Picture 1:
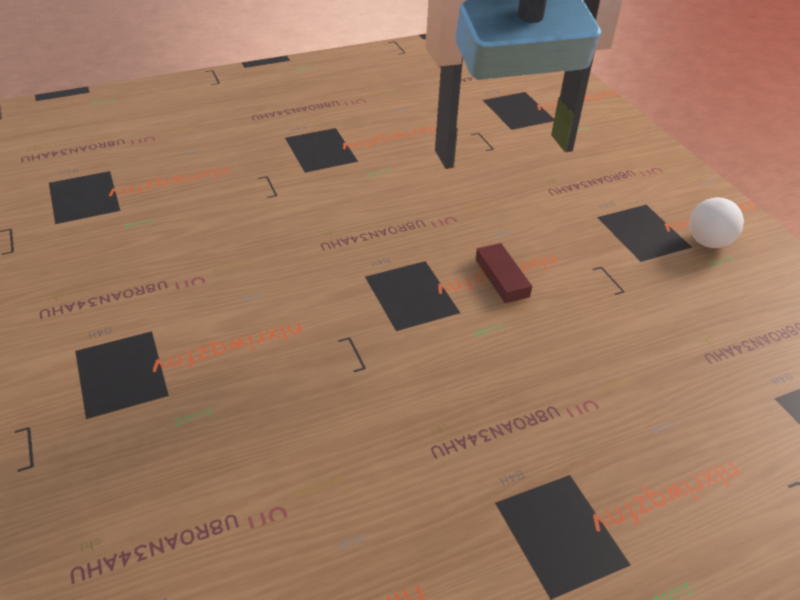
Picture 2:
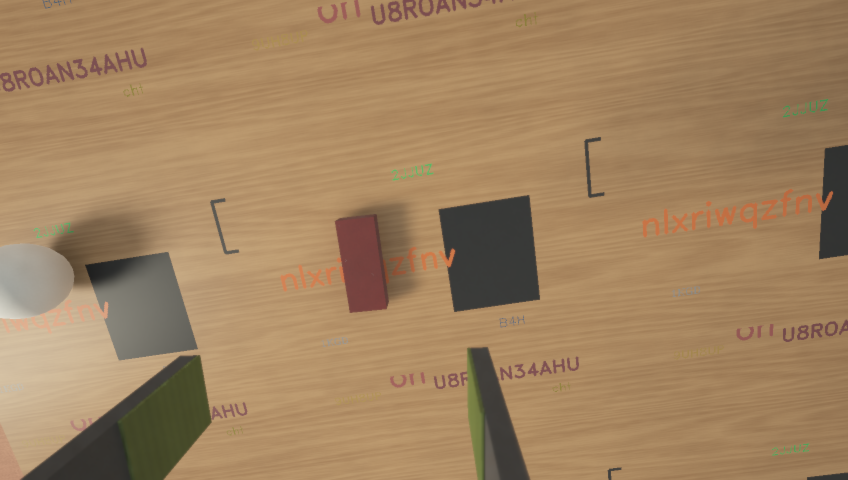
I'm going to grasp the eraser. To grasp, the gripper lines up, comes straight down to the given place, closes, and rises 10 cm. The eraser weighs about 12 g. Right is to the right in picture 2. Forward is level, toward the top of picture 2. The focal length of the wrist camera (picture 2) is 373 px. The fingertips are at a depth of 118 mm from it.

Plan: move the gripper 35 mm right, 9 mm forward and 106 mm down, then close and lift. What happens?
A finger hits the eraser on the way in.
